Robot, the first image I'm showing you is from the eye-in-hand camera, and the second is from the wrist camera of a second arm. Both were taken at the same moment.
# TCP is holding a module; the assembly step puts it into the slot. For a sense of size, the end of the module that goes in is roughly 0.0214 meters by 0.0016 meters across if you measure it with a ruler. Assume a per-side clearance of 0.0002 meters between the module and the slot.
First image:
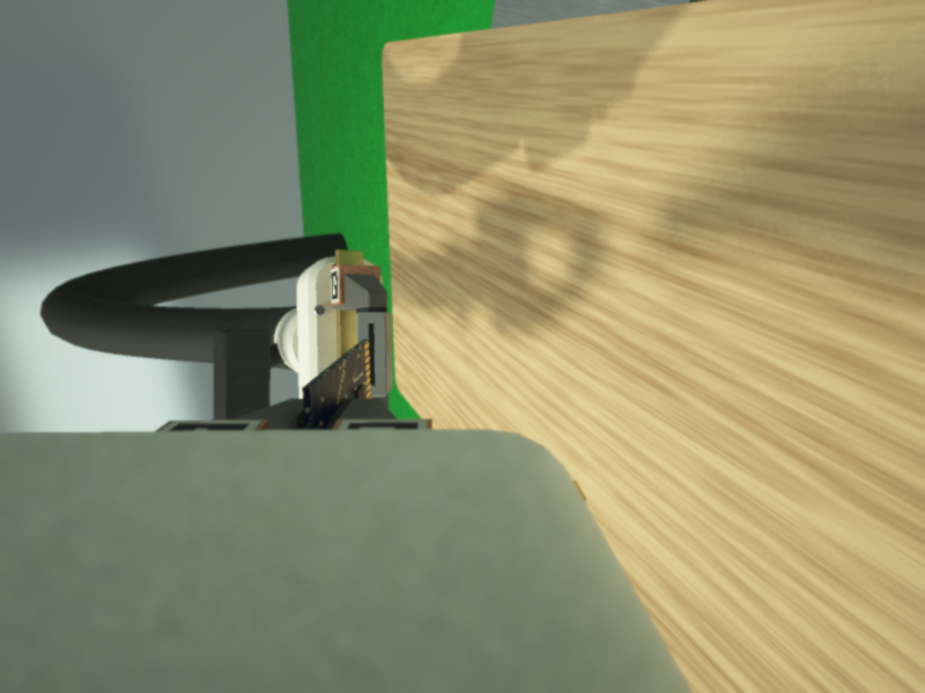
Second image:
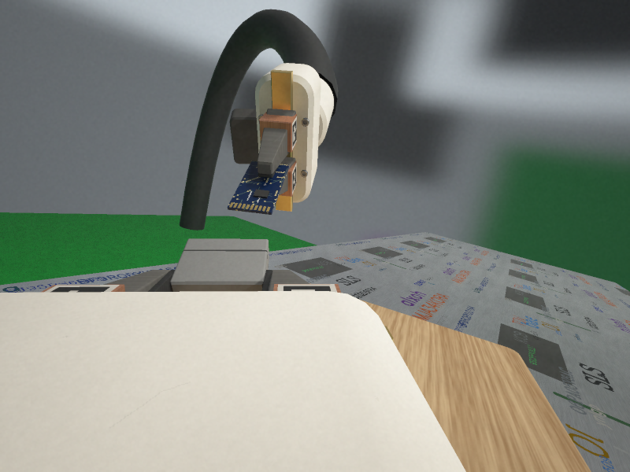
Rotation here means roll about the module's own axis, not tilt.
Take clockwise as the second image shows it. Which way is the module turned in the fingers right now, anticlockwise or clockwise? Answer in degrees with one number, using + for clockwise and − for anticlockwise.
1
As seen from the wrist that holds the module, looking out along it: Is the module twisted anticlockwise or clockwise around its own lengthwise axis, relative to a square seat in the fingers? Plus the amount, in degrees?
1 degree anticlockwise
